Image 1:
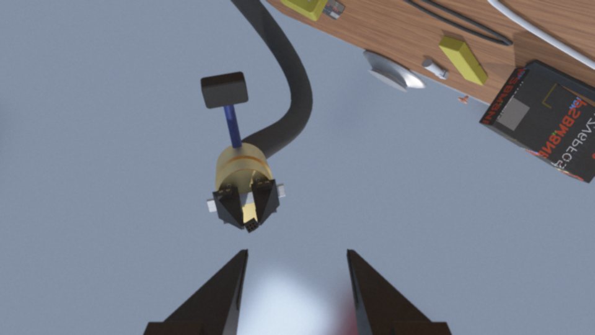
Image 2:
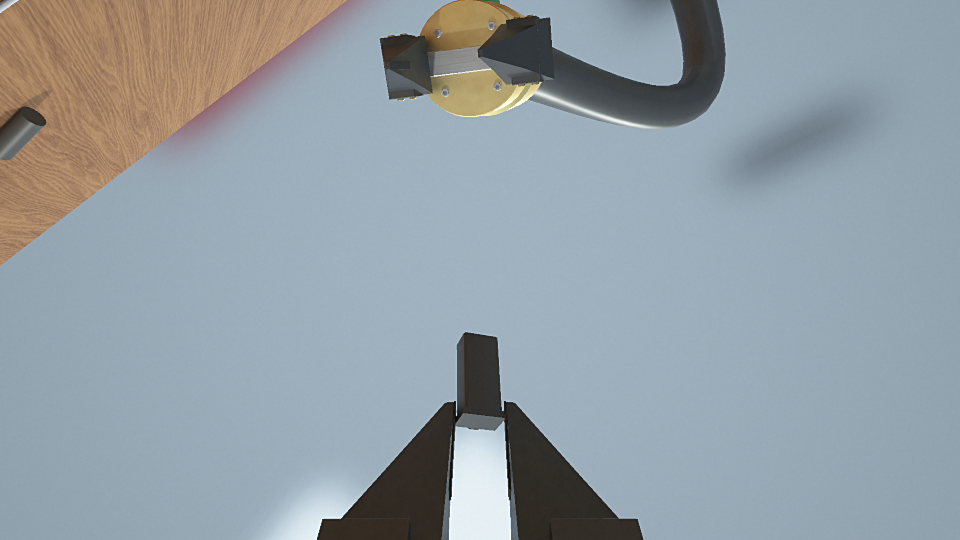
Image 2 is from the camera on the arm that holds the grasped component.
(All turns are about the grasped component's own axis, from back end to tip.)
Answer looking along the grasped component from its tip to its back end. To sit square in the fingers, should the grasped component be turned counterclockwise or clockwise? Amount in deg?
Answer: clockwise, 19°
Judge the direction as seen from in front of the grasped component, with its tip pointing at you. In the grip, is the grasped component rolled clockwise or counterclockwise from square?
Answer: counterclockwise
